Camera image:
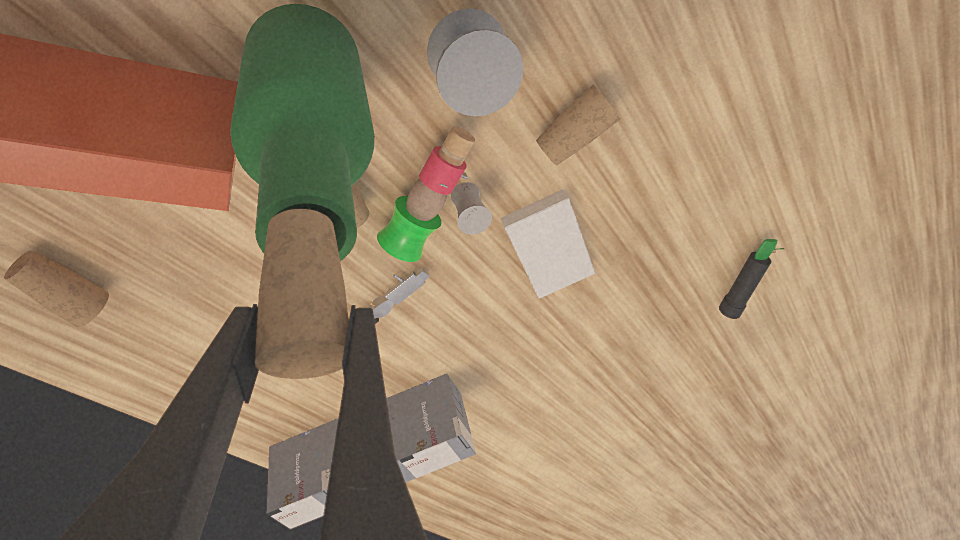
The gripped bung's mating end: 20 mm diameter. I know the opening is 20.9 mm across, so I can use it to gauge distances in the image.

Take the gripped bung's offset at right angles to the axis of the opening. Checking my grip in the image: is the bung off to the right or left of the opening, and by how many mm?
Left, 2 mm
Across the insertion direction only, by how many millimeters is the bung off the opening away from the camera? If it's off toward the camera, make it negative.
-6 mm
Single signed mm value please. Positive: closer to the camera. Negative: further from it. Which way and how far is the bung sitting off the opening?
6
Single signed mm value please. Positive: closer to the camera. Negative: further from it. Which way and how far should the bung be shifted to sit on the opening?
-6
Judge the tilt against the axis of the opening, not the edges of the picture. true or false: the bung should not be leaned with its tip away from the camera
false
